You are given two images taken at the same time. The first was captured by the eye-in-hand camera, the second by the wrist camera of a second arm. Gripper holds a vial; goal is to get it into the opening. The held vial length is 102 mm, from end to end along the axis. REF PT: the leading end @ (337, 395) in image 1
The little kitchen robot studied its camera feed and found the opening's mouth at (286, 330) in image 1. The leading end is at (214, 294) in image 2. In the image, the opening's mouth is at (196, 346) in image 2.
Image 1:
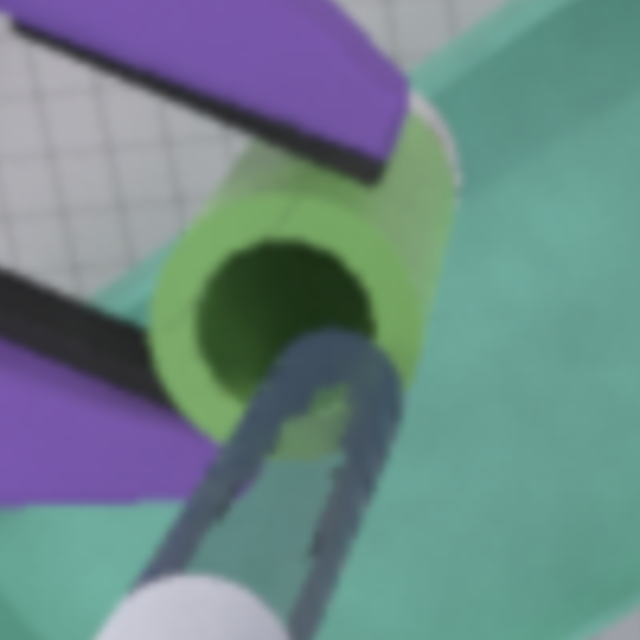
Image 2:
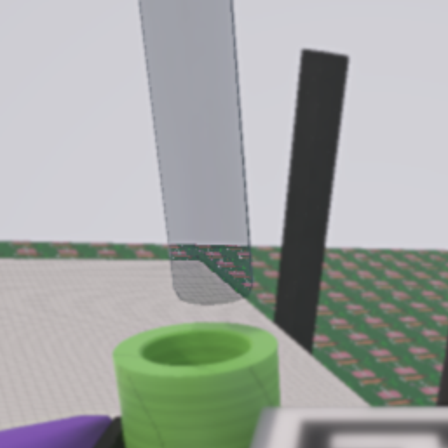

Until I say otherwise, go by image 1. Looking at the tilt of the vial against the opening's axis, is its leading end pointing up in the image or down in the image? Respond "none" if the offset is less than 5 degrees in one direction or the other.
none

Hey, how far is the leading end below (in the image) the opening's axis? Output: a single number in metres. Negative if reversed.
0.003

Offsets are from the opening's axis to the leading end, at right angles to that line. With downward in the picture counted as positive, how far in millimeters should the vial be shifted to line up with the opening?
-3 mm
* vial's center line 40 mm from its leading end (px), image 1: (234, 596)
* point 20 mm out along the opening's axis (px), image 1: (248, 413)
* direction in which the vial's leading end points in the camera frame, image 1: [0.04, -0.34, 0.94]
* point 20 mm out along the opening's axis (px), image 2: (176, 138)
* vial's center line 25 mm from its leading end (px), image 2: (188, 26)
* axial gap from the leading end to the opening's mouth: 0.004 m
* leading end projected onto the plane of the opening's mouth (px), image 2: (217, 332)
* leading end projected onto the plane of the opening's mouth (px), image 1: (343, 378)

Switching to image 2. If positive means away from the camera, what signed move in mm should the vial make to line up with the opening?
-4 mm

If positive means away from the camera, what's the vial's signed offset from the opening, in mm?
+4 mm

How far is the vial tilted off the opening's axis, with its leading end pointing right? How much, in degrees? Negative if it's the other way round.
1
